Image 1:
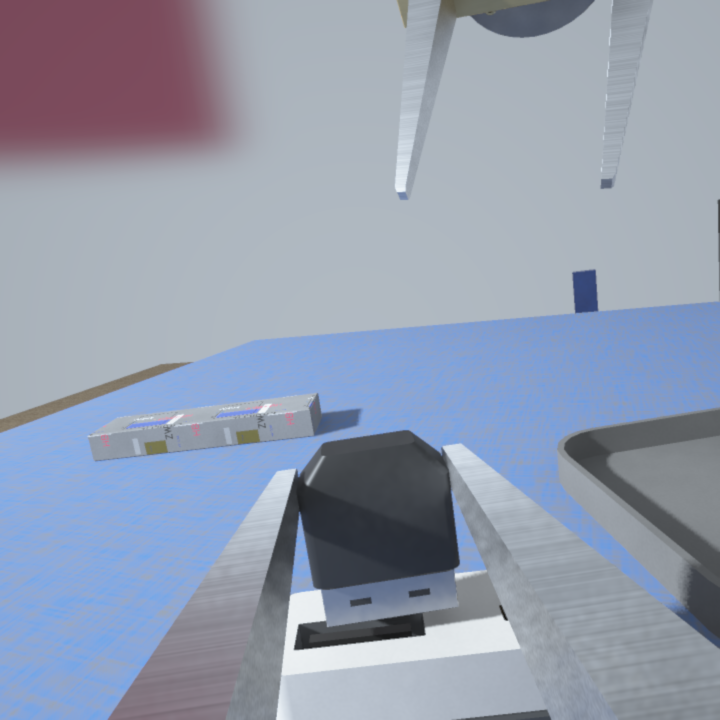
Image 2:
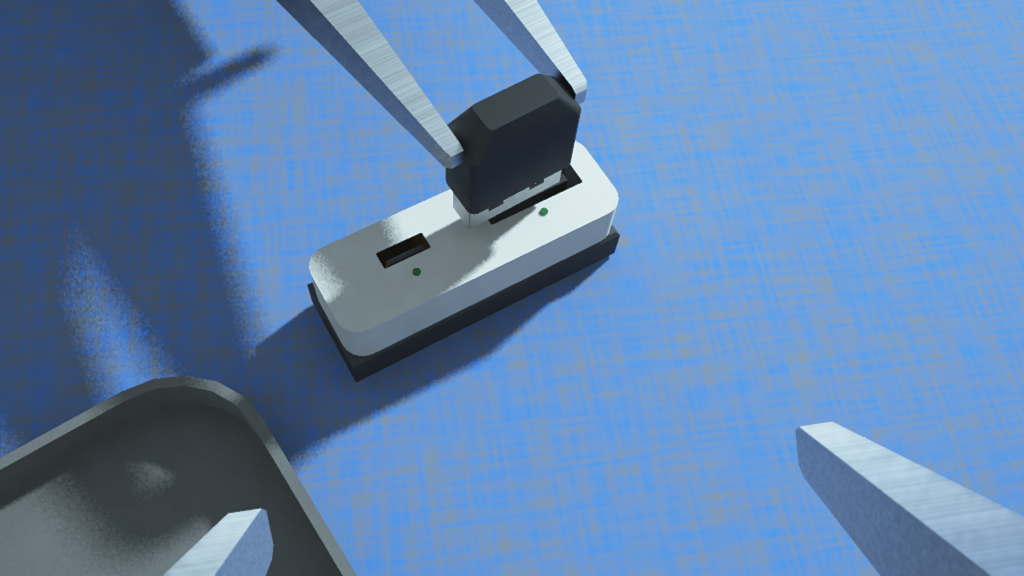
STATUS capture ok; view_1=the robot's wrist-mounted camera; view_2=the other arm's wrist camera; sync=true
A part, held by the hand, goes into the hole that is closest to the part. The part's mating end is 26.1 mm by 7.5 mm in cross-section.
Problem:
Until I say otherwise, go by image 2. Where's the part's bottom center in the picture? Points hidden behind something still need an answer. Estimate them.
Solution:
[506, 194]
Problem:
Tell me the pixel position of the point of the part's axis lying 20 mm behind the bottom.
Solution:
[511, 144]
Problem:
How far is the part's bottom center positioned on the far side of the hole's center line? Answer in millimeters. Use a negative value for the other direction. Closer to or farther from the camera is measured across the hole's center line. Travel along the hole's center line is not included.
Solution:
-4.5
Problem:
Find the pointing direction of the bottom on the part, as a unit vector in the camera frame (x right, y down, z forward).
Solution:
[-0.06, 0.46, 0.89]
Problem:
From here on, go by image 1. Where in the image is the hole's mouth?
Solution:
[359, 629]
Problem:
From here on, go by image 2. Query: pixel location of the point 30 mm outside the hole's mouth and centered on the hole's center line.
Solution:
[540, 115]
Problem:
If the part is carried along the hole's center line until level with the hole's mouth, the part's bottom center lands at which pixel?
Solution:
[505, 204]
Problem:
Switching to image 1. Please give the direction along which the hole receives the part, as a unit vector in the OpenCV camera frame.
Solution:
[0.14, 0.97, 0.19]
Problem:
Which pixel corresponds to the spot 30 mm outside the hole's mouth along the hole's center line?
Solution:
[337, 493]
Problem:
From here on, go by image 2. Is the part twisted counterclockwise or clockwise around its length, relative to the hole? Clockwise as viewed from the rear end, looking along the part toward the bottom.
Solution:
counterclockwise
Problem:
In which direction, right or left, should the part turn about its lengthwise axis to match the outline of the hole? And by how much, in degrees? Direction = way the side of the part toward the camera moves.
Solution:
3° left
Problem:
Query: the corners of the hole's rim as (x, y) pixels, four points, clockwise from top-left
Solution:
[475, 201], [566, 159], [583, 182], [491, 225]
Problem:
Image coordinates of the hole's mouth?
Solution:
[530, 191]
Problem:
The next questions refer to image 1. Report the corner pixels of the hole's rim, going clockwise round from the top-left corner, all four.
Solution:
[298, 623], [422, 609], [426, 635], [293, 650]
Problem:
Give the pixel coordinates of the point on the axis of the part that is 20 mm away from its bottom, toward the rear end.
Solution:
[377, 515]
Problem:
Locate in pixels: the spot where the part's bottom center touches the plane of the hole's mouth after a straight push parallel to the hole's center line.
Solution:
[394, 624]
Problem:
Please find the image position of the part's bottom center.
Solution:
[391, 605]
